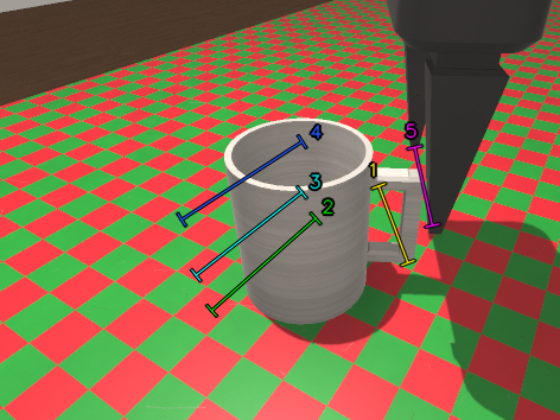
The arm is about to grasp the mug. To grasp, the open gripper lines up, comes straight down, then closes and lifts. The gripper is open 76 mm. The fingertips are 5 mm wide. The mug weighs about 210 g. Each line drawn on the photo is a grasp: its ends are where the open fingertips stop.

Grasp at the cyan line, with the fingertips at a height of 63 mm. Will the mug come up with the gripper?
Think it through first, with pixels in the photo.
Open fingertips: (196, 275) and (301, 192)
Way in: clear.
The fingers overlap it by 28 mm from their tips.
Width at the pads: 3 mm
Once gripped, the pads press on it head-on.
Weight: about 210 g
Center of mass: (314, 227), 40 mm horizontally from the middle of where it's gripped
The pads can hold that.
Answer: Yes.
